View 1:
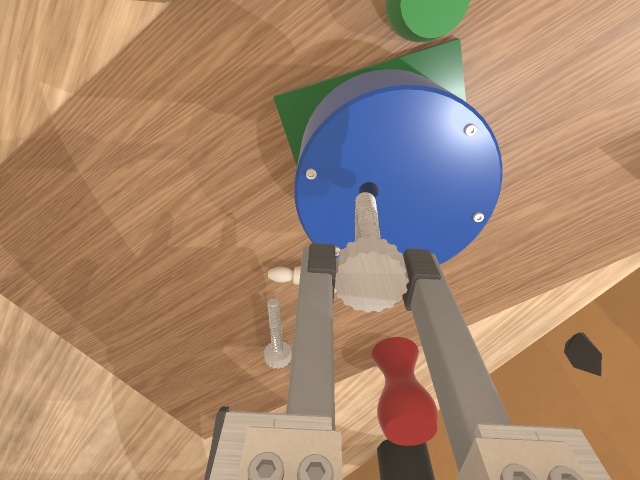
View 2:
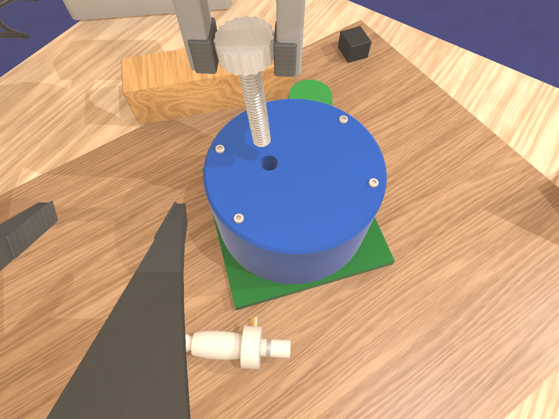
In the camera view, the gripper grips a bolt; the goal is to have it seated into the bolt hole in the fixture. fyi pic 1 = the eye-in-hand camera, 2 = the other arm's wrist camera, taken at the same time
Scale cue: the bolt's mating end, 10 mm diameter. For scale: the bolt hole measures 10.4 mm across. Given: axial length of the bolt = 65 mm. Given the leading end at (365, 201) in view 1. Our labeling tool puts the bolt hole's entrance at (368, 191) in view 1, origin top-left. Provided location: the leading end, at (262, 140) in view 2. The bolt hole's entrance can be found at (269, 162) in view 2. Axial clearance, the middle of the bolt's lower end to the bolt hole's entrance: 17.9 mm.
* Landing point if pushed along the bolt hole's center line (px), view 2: (263, 159)
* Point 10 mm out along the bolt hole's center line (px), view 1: (370, 199)
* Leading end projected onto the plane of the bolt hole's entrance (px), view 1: (362, 186)

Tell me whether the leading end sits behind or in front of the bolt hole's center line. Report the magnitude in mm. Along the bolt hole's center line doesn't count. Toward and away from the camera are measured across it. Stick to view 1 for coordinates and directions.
In front, 3.5 mm

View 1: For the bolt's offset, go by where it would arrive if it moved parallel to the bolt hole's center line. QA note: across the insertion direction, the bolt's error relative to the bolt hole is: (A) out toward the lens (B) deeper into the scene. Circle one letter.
A

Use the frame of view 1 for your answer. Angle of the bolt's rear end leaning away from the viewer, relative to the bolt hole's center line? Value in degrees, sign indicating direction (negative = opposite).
-2

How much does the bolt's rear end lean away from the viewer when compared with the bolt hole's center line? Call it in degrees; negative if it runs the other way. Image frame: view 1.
-2

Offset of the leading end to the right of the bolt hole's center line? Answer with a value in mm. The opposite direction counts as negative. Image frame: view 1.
-2.6

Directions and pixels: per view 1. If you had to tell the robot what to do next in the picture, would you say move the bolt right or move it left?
I'd say move it right.

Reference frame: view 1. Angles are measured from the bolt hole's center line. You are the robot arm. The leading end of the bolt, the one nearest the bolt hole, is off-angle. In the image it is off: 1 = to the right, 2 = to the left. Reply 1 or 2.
1
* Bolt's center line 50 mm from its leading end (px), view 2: (249, 65)
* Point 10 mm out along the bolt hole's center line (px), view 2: (268, 152)
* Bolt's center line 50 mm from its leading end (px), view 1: (368, 258)
